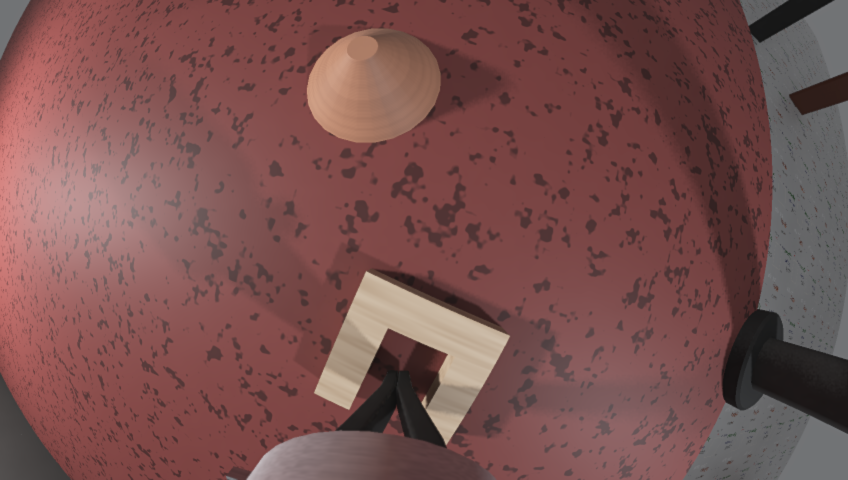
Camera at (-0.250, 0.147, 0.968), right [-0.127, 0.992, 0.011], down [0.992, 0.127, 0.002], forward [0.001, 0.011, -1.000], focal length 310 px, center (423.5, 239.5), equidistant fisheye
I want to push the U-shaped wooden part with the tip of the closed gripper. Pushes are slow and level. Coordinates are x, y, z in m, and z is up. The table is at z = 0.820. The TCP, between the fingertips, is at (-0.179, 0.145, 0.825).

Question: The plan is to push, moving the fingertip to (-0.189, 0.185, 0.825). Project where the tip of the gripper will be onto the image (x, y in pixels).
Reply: (479, 371)

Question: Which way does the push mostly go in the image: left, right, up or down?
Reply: right

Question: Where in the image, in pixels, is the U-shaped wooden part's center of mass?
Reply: (412, 355)

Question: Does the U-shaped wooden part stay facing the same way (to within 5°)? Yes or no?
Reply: No
